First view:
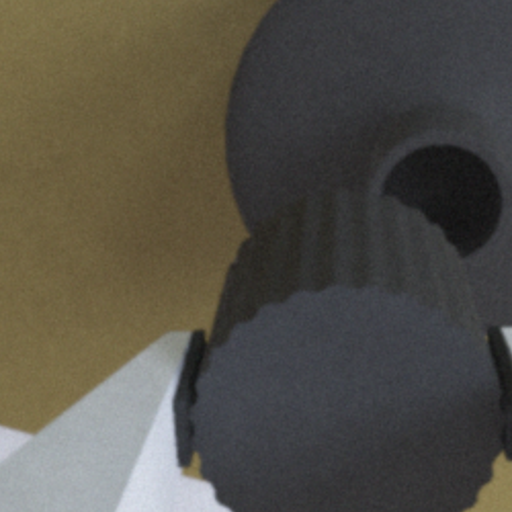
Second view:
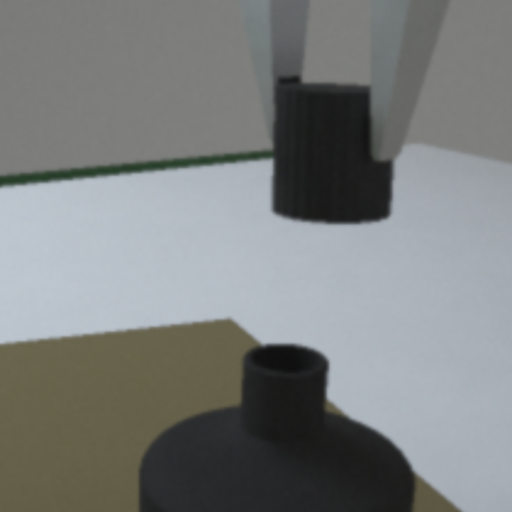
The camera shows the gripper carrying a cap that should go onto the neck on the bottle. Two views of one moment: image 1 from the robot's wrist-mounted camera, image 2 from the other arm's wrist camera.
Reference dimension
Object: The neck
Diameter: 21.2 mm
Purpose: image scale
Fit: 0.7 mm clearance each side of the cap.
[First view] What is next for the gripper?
Swing the cap's tail end 3.0° to the left, pivoting on its leading end. Shift the cap 11.3 mm to the right. Then slide it straight on.
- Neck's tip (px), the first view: [441, 204]
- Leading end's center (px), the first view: [347, 309]
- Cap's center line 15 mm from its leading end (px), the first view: [348, 369]
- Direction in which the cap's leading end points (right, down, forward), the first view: [-0.06, -0.41, 0.91]
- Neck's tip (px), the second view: [286, 358]
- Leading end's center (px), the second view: [331, 211]
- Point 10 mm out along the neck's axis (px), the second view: [288, 320]
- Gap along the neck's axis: 39.5 mm
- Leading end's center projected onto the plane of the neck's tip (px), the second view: [318, 373]
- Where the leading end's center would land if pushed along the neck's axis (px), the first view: [360, 202]
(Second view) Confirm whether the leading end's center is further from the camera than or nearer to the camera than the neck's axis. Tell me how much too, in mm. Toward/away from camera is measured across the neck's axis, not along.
8.0 mm nearer
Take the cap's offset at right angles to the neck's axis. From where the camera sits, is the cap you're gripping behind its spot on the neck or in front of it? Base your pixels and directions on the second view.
In front
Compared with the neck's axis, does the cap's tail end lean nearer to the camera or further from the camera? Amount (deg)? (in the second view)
2.1° further
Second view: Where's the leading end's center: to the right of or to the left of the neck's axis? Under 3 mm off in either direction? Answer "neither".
Right
